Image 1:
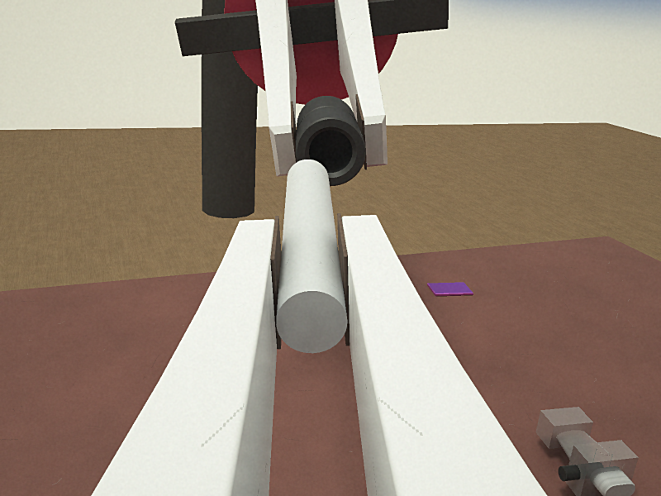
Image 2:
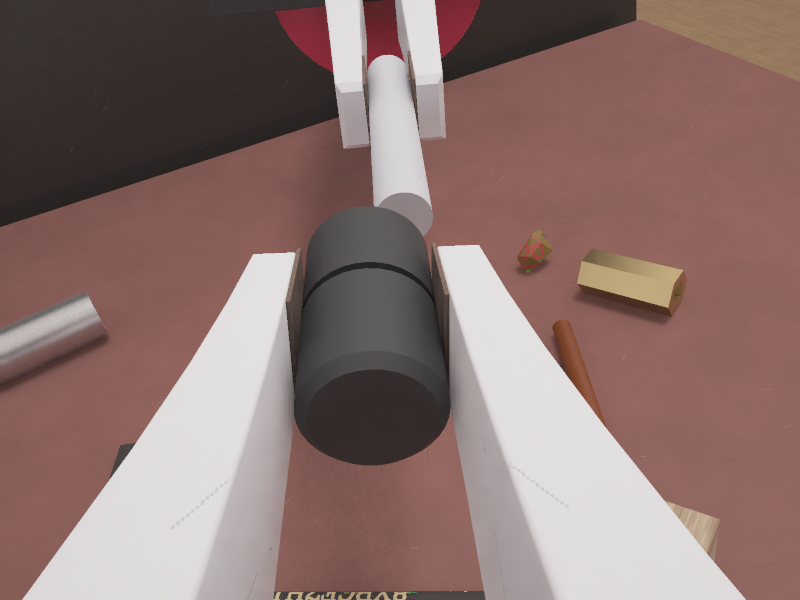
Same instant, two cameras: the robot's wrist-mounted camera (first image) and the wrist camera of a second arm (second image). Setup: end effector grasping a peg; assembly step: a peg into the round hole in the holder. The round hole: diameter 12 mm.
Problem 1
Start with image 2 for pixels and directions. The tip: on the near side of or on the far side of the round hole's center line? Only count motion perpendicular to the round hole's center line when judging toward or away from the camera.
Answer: far side
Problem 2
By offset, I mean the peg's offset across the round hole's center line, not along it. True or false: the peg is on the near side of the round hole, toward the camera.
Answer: False
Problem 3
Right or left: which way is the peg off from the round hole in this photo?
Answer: It's off to the right.
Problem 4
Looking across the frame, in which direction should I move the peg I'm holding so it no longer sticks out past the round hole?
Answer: To the left.
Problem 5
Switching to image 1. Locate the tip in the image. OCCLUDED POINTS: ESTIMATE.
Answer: (307, 179)
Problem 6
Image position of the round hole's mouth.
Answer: (330, 152)
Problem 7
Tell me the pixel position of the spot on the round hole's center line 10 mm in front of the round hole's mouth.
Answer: (332, 162)
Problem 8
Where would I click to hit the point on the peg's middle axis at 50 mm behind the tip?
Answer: (310, 260)
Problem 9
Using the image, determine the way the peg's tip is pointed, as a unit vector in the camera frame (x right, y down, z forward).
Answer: [-0.04, -0.39, 0.92]
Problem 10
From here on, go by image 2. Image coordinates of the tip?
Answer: (403, 218)
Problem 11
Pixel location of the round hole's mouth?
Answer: (367, 258)
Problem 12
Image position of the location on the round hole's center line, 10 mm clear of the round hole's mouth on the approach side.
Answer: (366, 226)
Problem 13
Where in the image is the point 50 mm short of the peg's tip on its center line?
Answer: (391, 109)
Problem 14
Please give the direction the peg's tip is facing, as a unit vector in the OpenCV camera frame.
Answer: [0.05, 0.59, -0.81]
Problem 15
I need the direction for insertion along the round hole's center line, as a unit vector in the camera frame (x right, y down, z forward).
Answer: [0.05, 0.59, -0.81]
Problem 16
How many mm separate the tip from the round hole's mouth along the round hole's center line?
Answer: 15.8 mm
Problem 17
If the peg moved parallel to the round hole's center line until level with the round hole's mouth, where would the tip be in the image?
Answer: (409, 267)
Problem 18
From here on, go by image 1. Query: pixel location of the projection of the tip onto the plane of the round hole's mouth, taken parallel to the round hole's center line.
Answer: (307, 163)
